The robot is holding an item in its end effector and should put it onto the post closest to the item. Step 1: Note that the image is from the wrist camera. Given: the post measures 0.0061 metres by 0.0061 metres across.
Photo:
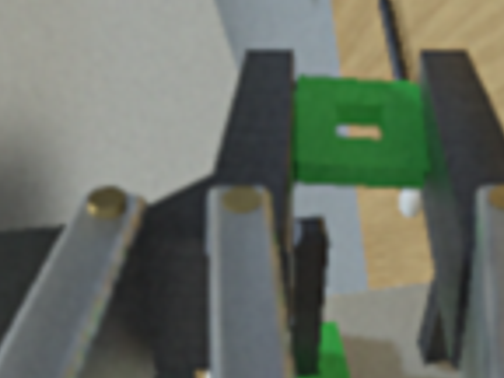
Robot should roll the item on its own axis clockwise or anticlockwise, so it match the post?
anticlockwise
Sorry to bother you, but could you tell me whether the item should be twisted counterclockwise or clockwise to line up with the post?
Counterclockwise
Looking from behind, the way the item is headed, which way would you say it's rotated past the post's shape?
Clockwise.
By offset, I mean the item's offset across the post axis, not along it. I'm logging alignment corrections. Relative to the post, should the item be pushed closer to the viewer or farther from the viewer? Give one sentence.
It should be pushed farther from the viewer.
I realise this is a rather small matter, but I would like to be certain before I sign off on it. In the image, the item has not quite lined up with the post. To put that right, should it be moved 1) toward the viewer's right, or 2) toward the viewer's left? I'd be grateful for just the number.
2
